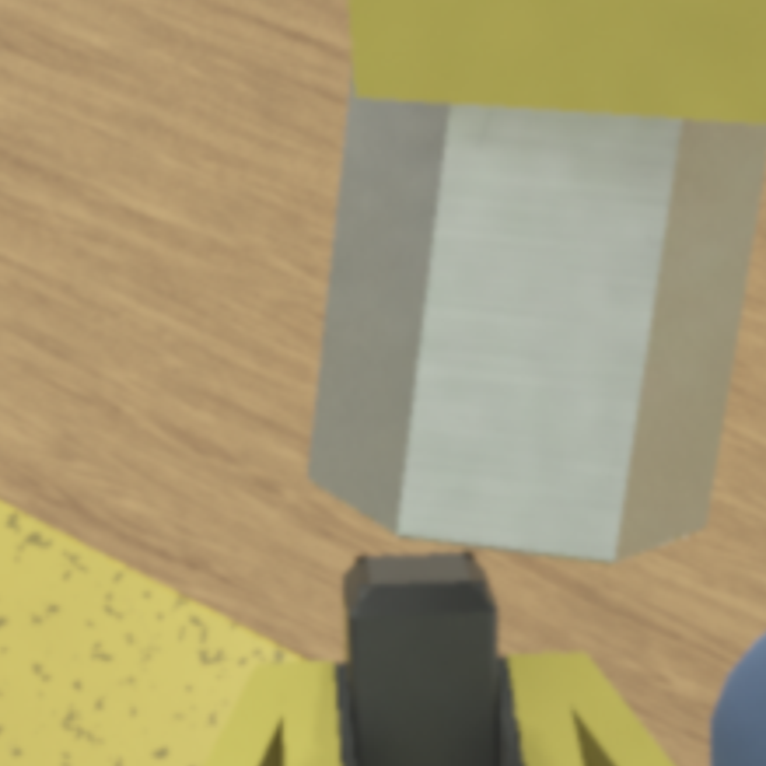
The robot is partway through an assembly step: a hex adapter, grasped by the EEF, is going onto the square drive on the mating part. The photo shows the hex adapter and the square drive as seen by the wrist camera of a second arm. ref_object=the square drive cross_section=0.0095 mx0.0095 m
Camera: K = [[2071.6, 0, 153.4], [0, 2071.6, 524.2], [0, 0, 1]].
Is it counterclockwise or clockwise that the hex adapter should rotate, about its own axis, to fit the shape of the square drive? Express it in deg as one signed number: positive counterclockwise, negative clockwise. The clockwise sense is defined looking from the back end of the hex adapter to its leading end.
6
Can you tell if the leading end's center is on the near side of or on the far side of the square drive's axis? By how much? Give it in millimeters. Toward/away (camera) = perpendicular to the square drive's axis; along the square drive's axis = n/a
9.4 mm to the near side
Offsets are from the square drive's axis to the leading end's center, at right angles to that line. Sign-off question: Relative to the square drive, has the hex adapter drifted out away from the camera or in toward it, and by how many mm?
In toward the camera, 9.4 mm
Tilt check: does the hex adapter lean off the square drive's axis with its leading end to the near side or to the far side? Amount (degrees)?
1° to the near side
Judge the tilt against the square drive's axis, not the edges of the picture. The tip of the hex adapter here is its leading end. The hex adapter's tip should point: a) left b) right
b
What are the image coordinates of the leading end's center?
(503, 507)
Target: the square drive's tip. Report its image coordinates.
(417, 568)
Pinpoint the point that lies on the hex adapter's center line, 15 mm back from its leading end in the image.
(538, 255)
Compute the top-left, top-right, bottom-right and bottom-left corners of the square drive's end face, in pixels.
(354, 552), (472, 548), (484, 584), (360, 588)
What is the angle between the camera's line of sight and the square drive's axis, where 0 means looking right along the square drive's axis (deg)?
73
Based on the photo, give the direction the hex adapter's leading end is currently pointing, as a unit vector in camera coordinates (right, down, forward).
[-0.09, 0.96, 0.27]
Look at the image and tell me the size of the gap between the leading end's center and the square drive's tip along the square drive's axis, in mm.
6.7
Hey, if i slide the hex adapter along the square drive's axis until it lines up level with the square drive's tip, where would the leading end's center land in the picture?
(504, 613)
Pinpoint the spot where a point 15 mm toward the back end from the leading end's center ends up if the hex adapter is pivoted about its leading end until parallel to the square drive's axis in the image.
(501, 255)
